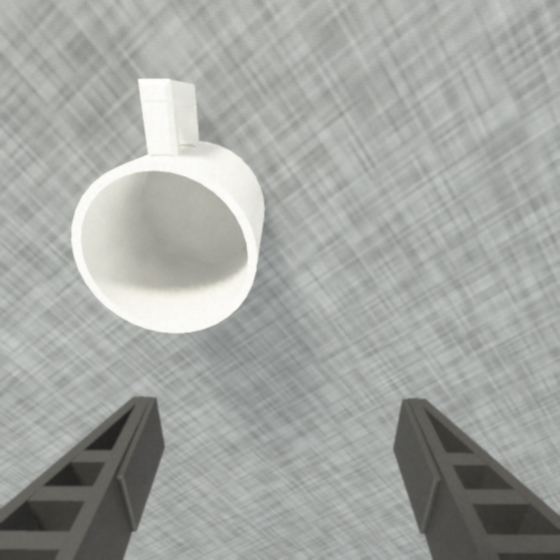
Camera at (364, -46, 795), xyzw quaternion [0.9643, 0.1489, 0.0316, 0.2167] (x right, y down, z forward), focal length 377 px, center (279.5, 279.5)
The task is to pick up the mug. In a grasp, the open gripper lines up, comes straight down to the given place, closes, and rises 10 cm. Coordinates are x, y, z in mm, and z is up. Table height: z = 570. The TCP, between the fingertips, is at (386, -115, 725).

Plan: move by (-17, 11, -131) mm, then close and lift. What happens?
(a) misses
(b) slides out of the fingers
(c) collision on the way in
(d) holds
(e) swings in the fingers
d

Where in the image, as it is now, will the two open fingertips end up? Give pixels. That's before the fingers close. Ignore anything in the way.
(203, 216) and (311, 217)

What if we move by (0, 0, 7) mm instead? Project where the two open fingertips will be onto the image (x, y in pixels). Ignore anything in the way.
(152, 445) and (405, 447)

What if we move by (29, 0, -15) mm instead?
(274, 406) and (474, 408)

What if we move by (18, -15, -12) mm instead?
(222, 439) and (417, 441)

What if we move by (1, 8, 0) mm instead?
(172, 399) and (415, 401)

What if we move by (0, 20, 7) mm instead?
(165, 383) and (444, 385)

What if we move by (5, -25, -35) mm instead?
(192, 399) and (354, 400)
